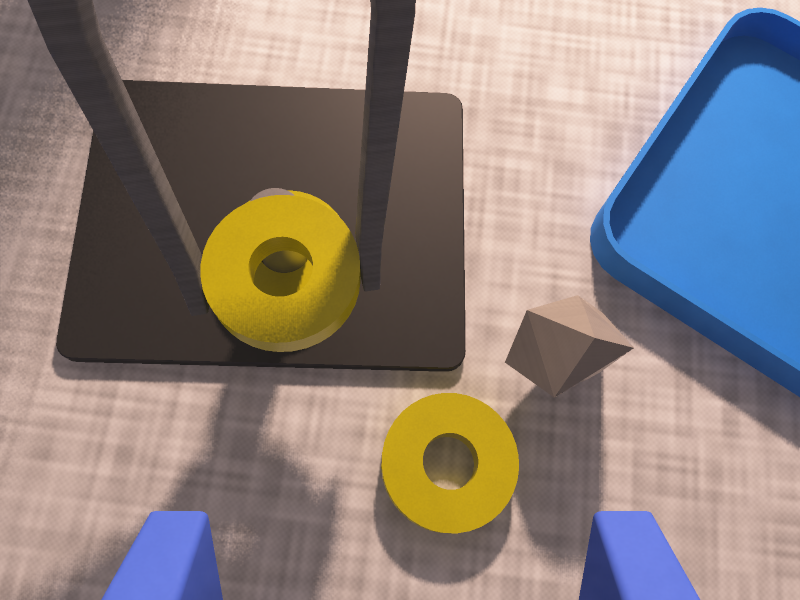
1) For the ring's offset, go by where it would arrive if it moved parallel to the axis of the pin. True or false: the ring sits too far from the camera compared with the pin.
False
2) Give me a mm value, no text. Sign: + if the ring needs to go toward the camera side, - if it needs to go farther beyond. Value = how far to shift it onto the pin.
-25
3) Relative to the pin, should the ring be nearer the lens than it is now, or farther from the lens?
Farther
